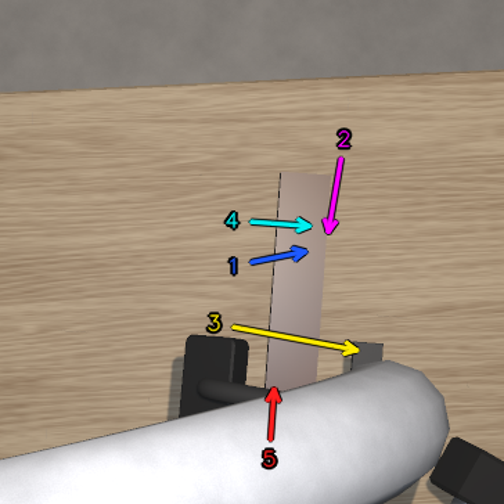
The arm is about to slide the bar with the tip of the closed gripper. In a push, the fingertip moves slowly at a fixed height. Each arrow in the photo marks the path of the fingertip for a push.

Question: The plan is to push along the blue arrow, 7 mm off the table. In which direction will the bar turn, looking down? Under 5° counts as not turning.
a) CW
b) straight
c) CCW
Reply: a
